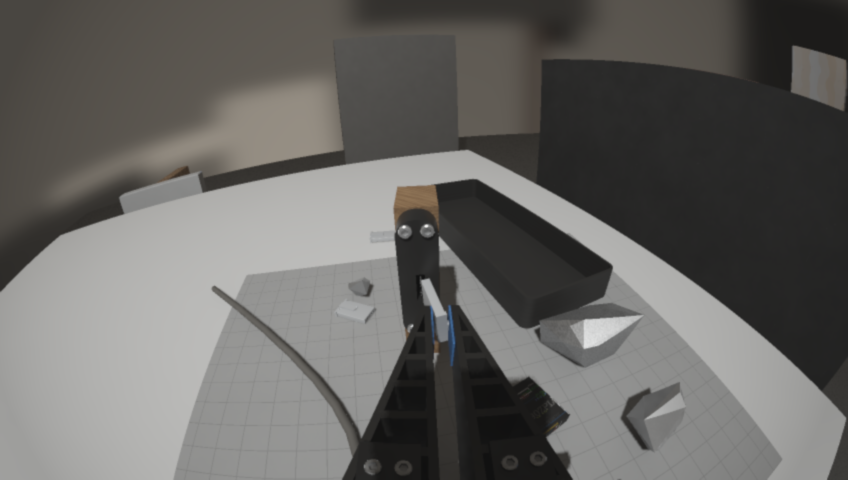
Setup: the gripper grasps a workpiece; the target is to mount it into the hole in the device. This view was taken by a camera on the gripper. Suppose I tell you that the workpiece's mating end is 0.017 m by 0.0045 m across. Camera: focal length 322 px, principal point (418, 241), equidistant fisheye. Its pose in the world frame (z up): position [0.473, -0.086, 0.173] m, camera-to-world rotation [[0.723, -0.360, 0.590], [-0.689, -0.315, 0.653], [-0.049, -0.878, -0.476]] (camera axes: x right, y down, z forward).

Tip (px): (426, 291)
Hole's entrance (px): (421, 288)
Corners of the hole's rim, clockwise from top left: (415, 274), (424, 274), (426, 300), (417, 300)
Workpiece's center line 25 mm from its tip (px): (440, 325)
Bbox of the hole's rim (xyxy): [415, 274, 426, 300]
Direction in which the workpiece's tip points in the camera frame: [-0.25, -0.51, 0.82]
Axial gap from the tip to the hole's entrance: 1.8 mm
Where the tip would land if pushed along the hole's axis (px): (426, 289)
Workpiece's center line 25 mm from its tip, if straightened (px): (427, 323)
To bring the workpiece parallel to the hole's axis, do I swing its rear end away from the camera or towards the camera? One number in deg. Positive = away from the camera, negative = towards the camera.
-4
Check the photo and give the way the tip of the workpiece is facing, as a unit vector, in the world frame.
[0.49, 0.87, 0.07]
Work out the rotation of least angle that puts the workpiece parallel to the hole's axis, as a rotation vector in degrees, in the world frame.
[-3, 3, -14]
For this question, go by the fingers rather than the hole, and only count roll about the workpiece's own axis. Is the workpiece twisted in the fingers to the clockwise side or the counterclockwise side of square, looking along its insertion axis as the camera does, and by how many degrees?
the counterclockwise side, 6 degrees
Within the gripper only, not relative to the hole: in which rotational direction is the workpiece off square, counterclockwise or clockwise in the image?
Counterclockwise
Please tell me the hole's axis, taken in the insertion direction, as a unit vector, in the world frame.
[0.69, 0.72, 0.00]
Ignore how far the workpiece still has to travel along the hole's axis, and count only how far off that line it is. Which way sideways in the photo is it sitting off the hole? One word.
right
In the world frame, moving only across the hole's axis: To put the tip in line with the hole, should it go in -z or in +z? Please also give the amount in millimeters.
+z, 1.0 mm
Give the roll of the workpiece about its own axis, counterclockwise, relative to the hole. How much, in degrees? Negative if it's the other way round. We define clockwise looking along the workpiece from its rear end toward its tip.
+3
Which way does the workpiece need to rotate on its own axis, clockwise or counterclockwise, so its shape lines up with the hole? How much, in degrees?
Clockwise, 3 degrees
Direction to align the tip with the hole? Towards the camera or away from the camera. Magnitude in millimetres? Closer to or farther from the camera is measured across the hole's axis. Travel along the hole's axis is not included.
Towards, 0.9 mm
